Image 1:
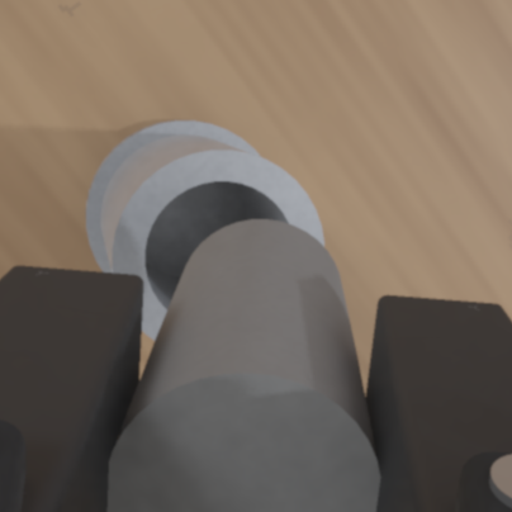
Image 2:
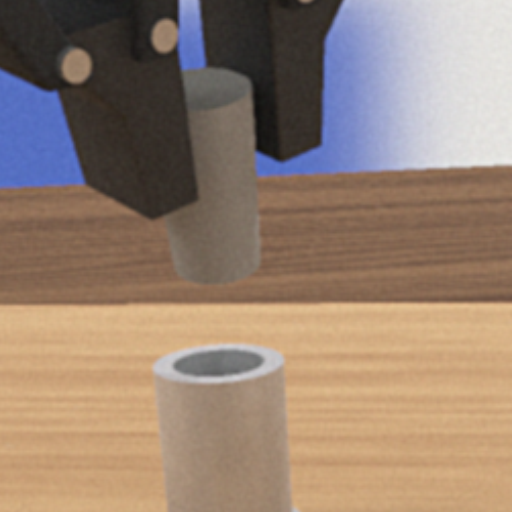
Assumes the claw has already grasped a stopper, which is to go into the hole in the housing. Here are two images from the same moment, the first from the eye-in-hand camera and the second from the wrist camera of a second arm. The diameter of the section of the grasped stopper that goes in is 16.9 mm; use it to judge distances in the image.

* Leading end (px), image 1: (261, 295)
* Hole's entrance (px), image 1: (221, 256)
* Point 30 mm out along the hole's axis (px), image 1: (276, 315)
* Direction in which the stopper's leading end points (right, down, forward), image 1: [-0.06, -0.32, 0.94]
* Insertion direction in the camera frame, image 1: [-0.29, -0.12, 0.95]
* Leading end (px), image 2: (217, 262)
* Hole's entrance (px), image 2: (218, 362)
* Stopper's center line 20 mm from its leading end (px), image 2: (204, 158)
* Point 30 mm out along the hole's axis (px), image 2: (205, 199)
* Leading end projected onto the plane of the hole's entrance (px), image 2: (225, 362)
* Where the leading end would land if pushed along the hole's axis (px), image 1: (230, 261)

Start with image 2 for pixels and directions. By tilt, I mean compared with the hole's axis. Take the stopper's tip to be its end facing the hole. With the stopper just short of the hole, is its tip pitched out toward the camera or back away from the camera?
Back away from the camera

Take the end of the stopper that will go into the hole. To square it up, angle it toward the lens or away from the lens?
Toward the lens

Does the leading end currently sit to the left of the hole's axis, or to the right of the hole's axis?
Right

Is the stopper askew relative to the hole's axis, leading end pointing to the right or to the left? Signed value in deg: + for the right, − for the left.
2

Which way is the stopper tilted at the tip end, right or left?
Right

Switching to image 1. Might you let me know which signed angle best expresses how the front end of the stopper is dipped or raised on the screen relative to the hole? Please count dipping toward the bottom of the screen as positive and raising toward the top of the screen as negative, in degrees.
-12°
